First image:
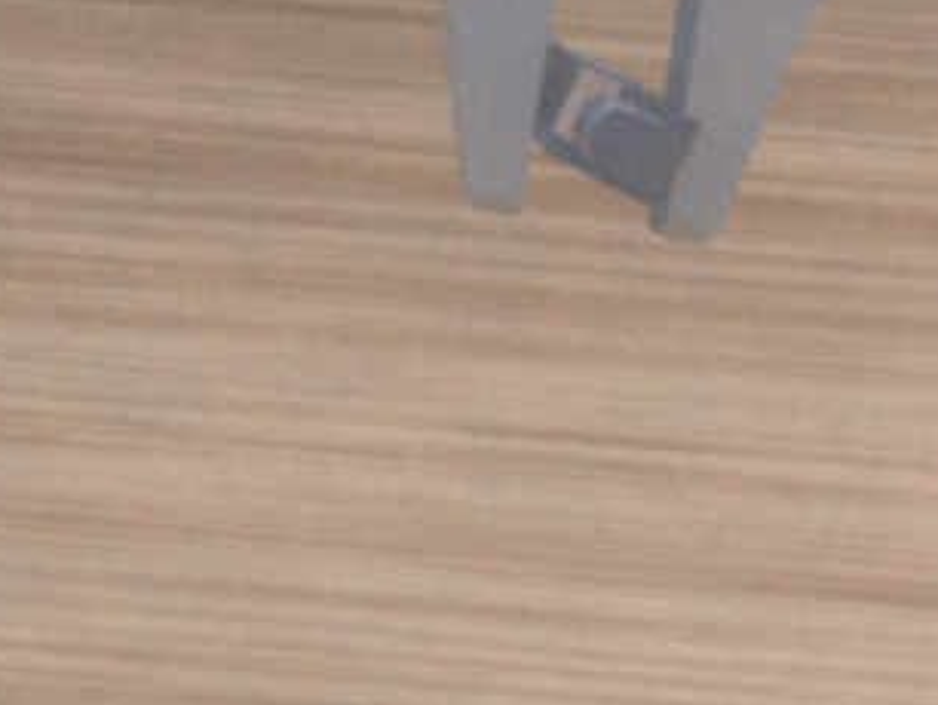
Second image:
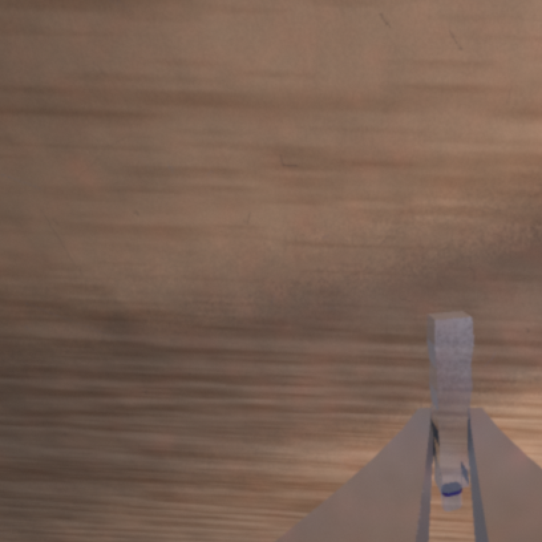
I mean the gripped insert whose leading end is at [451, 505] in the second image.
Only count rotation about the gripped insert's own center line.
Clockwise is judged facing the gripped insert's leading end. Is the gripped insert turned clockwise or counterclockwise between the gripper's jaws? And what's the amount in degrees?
Clockwise, 18°

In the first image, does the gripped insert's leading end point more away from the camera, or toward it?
Toward

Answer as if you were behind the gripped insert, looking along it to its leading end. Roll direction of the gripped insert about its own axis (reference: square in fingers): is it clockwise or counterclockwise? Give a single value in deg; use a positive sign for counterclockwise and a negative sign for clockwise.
+18

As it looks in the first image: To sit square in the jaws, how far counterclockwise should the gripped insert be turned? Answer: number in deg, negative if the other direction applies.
+18
